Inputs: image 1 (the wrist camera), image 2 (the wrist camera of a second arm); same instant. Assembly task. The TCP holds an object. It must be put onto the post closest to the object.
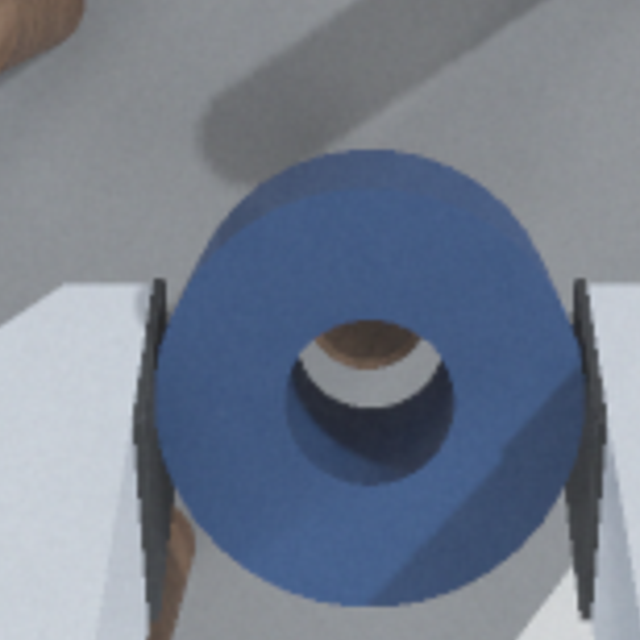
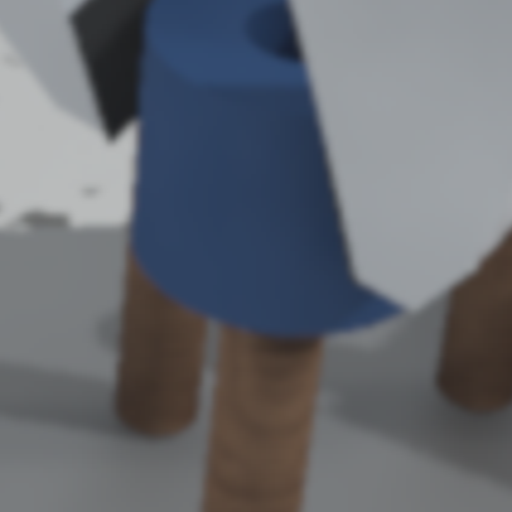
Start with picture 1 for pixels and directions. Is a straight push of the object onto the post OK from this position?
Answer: Yes. It's lined up and straight, so slide it straight on.
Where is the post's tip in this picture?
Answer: (367, 311)
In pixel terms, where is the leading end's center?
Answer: (370, 335)
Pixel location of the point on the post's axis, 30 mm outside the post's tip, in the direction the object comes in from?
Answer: (366, 412)
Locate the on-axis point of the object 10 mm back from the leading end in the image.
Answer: (370, 368)
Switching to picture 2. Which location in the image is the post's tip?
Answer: (274, 314)
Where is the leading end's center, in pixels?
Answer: (282, 246)
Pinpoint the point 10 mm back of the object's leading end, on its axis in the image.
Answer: (295, 138)
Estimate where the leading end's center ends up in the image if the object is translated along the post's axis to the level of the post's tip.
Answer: (274, 317)
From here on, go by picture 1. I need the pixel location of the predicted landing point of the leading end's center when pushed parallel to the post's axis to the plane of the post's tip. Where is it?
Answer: (370, 316)
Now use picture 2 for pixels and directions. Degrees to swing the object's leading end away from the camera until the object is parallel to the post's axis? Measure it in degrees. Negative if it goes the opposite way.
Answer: 0
